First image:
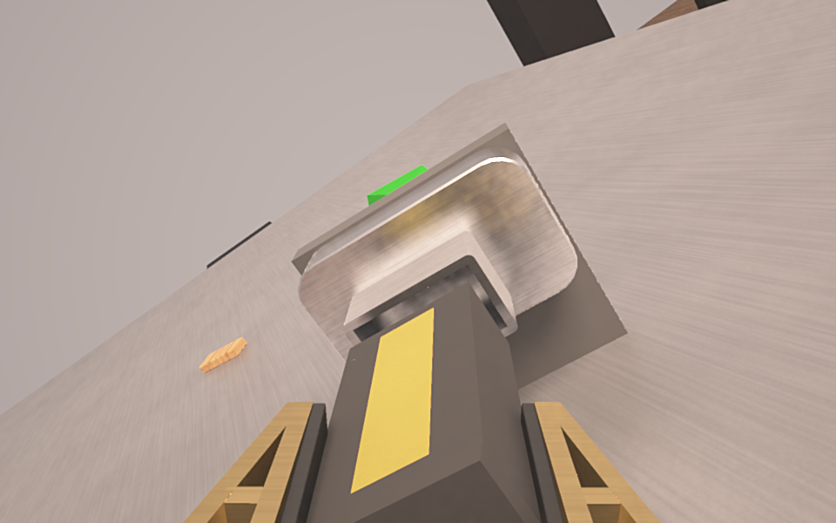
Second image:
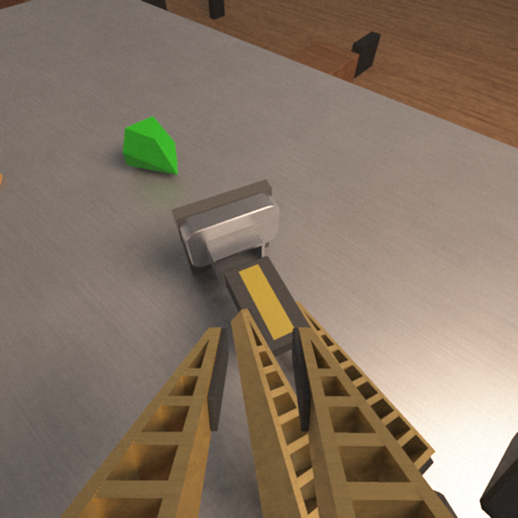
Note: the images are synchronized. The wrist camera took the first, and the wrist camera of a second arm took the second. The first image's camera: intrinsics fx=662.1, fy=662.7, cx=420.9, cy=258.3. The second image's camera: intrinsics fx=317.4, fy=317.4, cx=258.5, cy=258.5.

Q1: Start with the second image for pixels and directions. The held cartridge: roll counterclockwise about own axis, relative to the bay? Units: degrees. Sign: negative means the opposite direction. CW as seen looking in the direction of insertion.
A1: 0

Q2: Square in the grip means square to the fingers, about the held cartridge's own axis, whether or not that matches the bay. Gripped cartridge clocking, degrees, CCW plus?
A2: +32°

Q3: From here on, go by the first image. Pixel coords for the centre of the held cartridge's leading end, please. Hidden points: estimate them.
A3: (429,343)

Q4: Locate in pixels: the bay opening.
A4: (429,328)

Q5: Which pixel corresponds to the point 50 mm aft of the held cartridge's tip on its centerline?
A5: (422,483)

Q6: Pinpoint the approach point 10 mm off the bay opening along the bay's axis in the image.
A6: (428,347)

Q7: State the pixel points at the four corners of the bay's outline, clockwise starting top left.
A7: (352,330), (467,264), (507,326), (394,387)

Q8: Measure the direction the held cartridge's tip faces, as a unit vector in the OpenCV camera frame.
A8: [0.03, -0.35, 0.93]

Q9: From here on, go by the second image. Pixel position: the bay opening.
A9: (240,261)

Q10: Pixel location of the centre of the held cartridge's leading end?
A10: (245,269)

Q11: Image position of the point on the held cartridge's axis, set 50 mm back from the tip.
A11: (278,330)

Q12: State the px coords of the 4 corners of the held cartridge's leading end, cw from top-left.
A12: (225,271), (264,256), (264,268), (227,282)

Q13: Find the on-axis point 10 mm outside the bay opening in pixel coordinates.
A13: (246,271)

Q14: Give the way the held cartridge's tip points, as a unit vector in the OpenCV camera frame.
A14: [-0.43, -0.75, 0.51]

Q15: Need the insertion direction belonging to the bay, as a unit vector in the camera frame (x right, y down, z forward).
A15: [-0.43, -0.75, 0.51]

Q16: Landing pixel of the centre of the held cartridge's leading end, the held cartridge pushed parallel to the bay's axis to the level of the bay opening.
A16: (241,260)

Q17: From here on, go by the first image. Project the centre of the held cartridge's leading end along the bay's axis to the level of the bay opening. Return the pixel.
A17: (429,327)

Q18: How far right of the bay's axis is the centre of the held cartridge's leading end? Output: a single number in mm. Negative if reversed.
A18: 0.0
